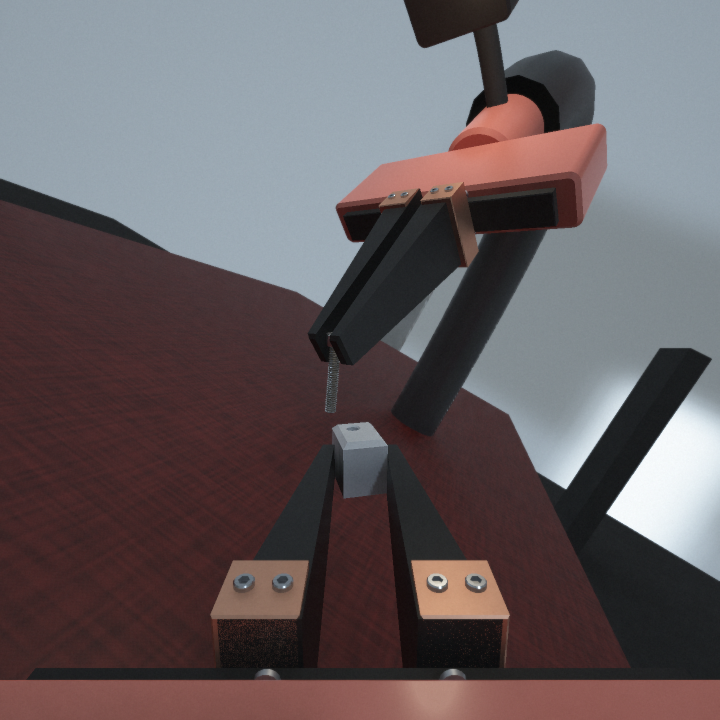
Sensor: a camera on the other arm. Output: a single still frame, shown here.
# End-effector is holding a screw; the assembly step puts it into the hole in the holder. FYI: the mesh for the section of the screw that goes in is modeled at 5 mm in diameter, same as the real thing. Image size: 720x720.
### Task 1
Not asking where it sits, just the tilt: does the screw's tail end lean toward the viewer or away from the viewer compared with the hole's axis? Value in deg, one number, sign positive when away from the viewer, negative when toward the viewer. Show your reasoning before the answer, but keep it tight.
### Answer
Tip at (330, 411)
20 mm back along its center line: (333, 368)
If it were straight, that would be at (329, 367)
The difference has a component of 0.5 px toward the viewer
At about 0.51 px/mm, that's 0.5 / 0.51 = 1.0 mm
Its tail end leans asin(1.0 / 20) = 3° that way, so its tip points away from the viewer
Answer: -3
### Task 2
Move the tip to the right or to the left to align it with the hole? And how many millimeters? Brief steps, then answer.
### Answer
Tip at (330, 411), hole at (352, 427)
Gap along the axis ≈ 4.9 mm
Pushed straight in, it lands at (330, 421)
Its miss has a component of 21.9 px to the left
Scale that way ≈ 2.28 px/mm
Offset = 21.9 / 2.28 = 9.6 mm
Answer: right, 9.6 mm
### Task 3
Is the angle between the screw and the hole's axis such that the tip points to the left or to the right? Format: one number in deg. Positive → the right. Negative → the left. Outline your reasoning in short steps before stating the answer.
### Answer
Tip at (330, 411)
20 mm back along its center line: (333, 368)
If it were straight, that would be at (329, 367)
The difference has a component of 4.1 px to the right
At about 2.3 px/mm, that's 4.1 / 2.3 = 1.8 mm
Its tail end leans asin(1.8 / 20) = 5° that way, so its tip points to the left
Answer: -5
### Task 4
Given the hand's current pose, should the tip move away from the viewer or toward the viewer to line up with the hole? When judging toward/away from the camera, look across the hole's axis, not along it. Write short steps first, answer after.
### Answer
Tip at (330, 411), hole at (352, 427)
Gap along the axis ≈ 4.9 mm
Pushed straight in, it lands at (330, 421)
Its miss has a component of 6.5 px away from the viewer
Scale that way ≈ 0.78 px/mm
Offset = 6.5 / 0.78 = 8.3 mm
Answer: toward
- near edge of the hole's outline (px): (352, 430)
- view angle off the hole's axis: 70°
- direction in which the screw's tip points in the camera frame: [-0.09, 0.96, 0.25]
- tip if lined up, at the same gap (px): (352, 417)
